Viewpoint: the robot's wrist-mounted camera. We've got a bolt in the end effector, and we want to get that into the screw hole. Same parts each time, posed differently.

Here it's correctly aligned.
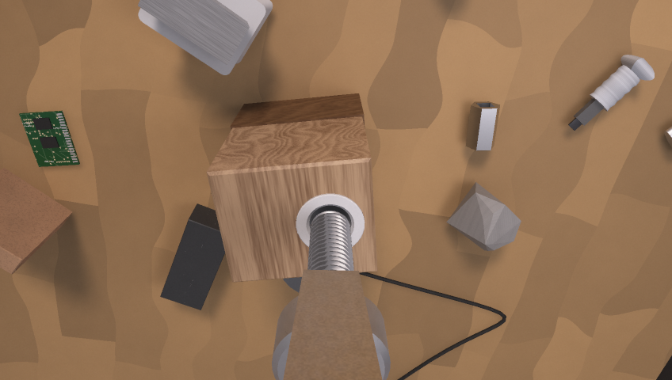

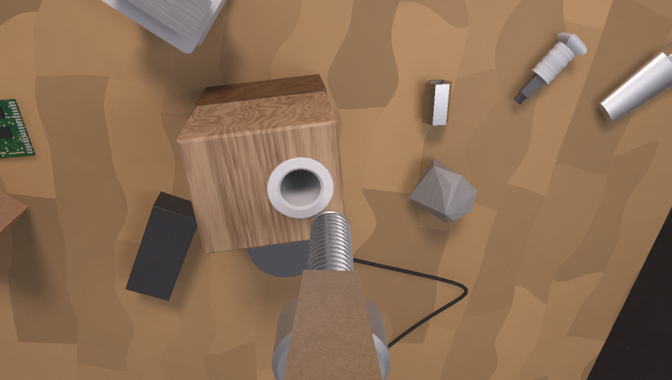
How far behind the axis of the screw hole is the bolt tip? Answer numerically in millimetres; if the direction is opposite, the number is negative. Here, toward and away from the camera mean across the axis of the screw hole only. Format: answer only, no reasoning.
15.0
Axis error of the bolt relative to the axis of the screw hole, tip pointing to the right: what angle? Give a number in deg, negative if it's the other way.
6.3
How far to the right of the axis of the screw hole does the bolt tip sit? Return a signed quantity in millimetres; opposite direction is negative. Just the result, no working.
11.3
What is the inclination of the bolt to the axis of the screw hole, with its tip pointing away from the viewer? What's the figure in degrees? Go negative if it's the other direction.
-0.7
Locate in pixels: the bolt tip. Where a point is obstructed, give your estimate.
(330, 227)
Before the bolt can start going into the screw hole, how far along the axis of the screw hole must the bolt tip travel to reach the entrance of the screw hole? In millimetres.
17.1 mm

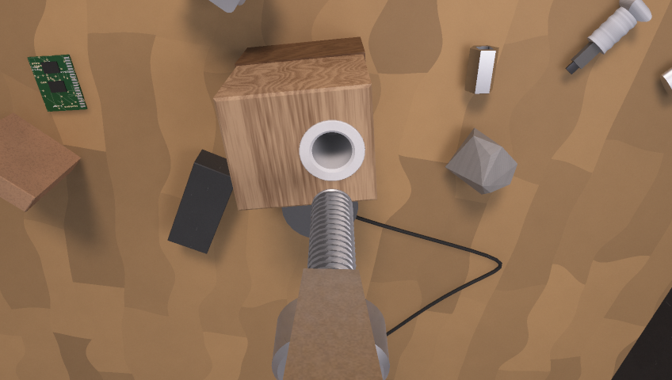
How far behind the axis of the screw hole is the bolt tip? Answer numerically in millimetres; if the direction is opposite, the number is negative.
14.5
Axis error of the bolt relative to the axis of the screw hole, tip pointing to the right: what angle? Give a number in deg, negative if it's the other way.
0.6
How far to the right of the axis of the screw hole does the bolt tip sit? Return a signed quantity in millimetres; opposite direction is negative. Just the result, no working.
-0.2
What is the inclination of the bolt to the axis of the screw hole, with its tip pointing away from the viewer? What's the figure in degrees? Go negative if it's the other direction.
-7.2
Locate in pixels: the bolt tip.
(332, 204)
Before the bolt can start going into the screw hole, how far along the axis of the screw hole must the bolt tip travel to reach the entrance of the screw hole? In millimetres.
28.1 mm
